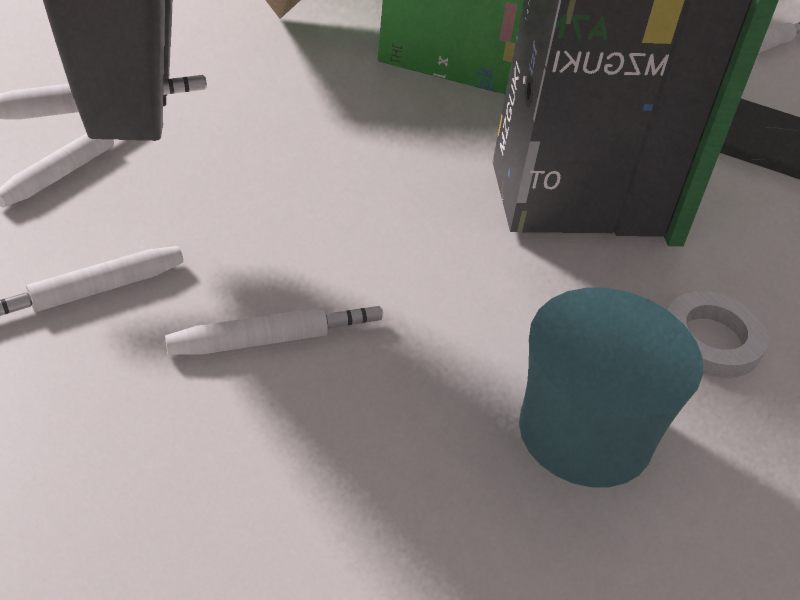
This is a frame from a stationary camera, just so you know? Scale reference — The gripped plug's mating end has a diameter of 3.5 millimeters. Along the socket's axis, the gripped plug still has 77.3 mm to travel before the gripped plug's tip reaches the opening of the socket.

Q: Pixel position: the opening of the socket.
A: (529, 91)
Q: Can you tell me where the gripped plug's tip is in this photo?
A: (206, 81)
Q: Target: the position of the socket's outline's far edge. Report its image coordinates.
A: (526, 91)
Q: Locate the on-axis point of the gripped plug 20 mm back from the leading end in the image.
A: (119, 92)
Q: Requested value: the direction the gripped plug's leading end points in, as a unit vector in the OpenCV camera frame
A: [0.96, -0.17, 0.23]
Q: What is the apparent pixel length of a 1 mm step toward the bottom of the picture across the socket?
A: 4.2
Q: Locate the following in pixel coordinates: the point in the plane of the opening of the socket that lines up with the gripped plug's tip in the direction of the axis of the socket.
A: (526, 91)
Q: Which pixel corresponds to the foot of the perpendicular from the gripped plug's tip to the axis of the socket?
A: (205, 81)
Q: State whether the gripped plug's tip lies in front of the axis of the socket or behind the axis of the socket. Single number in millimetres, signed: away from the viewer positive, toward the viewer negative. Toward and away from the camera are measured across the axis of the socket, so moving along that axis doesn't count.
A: 2.4
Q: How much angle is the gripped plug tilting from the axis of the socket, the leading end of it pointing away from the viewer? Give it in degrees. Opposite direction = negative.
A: 8
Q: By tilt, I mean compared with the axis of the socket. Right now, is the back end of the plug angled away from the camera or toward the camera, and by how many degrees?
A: Toward the camera, 8 degrees
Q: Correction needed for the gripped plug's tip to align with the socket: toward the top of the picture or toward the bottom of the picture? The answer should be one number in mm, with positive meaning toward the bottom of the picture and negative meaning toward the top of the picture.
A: -0.1
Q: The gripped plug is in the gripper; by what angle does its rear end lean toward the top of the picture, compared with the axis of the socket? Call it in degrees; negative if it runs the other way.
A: -9
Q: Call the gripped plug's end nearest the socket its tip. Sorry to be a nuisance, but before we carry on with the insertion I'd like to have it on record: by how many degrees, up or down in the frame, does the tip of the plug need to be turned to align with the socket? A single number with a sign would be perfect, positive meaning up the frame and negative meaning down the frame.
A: -9°
